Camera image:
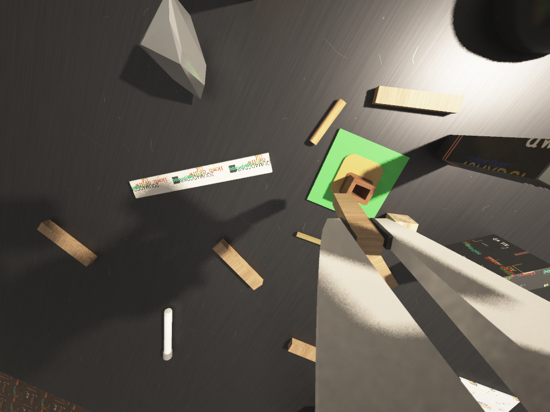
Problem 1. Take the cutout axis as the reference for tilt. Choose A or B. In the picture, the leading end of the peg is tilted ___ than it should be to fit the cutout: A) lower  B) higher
B

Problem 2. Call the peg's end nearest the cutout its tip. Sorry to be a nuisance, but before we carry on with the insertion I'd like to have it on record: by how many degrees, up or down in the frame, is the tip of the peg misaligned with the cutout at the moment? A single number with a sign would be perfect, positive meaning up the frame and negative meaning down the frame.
+3°

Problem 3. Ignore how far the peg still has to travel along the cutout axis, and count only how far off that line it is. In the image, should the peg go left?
No

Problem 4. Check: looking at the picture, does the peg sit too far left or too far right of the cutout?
Too far left

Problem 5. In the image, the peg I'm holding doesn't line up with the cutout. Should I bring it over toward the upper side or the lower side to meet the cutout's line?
lower

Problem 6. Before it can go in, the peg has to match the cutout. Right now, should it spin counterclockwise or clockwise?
clockwise

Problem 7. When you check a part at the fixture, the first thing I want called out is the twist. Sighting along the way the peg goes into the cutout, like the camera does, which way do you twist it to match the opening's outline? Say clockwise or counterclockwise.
clockwise
